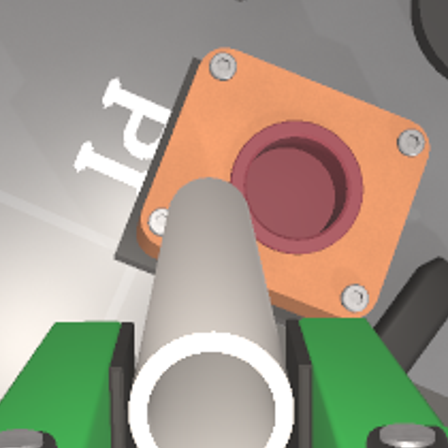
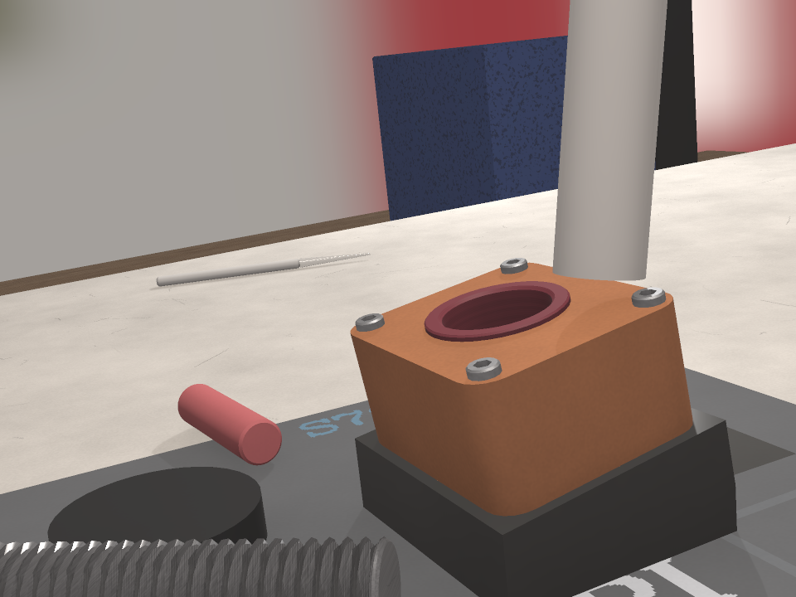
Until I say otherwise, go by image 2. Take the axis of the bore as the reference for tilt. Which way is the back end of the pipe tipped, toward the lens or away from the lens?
Away from the lens
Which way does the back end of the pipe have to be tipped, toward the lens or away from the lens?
Toward the lens
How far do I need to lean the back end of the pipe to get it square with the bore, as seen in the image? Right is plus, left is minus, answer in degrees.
-15°
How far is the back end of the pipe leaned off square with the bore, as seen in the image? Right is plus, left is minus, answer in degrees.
15°
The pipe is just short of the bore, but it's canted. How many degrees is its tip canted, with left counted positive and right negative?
+15°
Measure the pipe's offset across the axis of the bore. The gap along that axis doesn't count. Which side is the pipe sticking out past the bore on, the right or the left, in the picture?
right
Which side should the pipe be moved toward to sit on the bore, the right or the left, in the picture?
left
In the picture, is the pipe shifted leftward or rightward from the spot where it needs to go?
It's shifted rightward.
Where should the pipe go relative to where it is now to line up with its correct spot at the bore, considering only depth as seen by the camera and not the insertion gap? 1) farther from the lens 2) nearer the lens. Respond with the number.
1
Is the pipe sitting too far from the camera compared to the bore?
No
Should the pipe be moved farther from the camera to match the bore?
Yes
